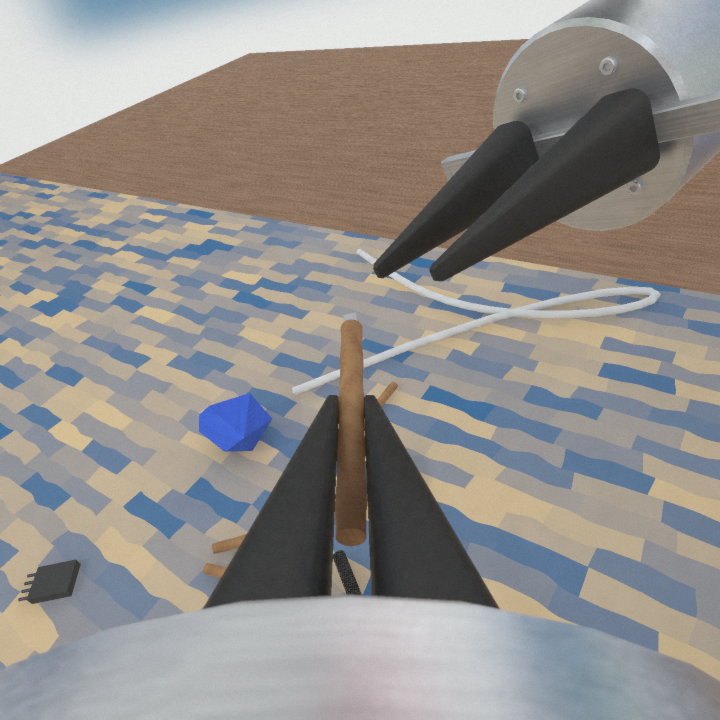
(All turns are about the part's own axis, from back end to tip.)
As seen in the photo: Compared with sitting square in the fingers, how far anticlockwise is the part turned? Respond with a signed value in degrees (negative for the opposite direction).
15
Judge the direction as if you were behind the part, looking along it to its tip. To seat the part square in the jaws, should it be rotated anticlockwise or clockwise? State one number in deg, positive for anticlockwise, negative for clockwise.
-15
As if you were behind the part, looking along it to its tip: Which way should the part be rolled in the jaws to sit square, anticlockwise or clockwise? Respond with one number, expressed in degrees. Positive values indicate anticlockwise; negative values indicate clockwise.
-15
